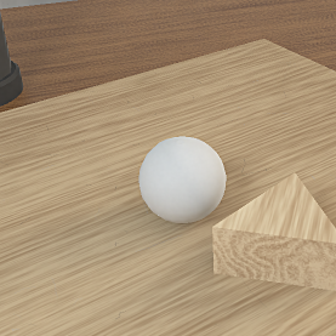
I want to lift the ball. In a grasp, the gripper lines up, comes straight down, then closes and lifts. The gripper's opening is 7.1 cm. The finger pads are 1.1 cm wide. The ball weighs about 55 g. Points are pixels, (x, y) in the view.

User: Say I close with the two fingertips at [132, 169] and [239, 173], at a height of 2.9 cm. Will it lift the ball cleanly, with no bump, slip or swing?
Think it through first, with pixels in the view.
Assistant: Way in: clear.
The fingers overlap it by 2.7 cm from their tips.
Width at the pads: 5.5 cm
Once gripped, the pads press on it about 15° from head-on.
Weight: about 55 g
Center of mass: [182, 179], 0.8 cm horizontally from the middle of where it's gripped
The pads can hold that.
Answer: Yes.
